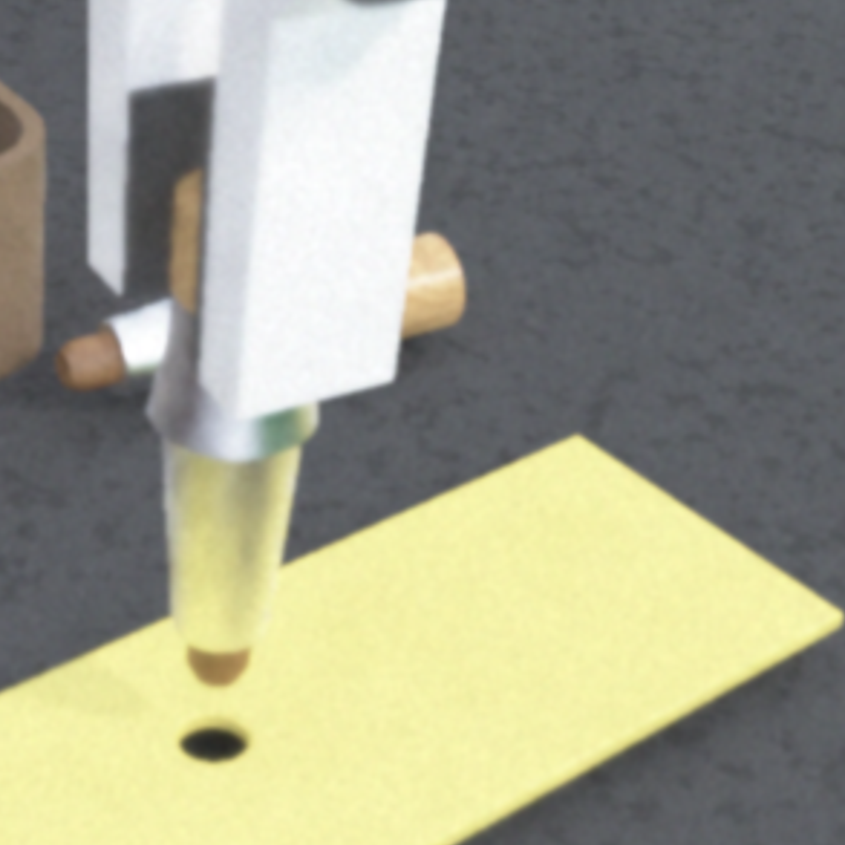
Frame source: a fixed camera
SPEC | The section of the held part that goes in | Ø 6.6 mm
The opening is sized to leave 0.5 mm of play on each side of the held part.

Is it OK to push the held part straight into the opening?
Yes. It's lined up and straight, so guide it straight in.
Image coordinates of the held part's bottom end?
[217, 673]
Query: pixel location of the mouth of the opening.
[213, 736]
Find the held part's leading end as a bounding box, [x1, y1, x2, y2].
[193, 658, 240, 688]
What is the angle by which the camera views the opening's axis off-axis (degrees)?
49
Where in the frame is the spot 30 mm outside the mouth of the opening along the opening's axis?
[228, 497]
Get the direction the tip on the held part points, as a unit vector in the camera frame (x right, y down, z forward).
[-0.10, 0.85, 0.52]
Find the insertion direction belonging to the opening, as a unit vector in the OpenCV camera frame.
[-0.10, 0.85, 0.52]
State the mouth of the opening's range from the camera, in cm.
26.1 cm
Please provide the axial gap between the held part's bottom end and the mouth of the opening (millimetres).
8.3
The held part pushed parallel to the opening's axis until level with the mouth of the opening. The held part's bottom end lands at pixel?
[213, 736]
